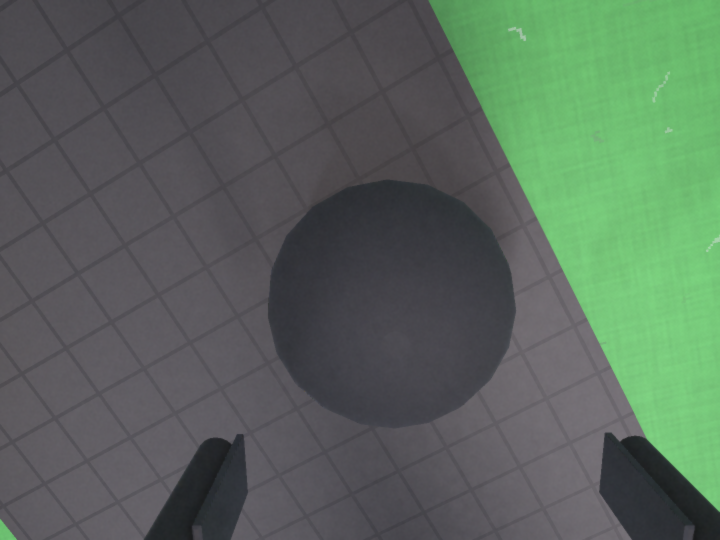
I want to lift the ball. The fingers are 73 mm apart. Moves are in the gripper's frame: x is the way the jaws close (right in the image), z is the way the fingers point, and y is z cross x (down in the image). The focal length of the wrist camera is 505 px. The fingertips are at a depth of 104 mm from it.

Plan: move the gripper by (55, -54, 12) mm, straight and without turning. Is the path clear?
No
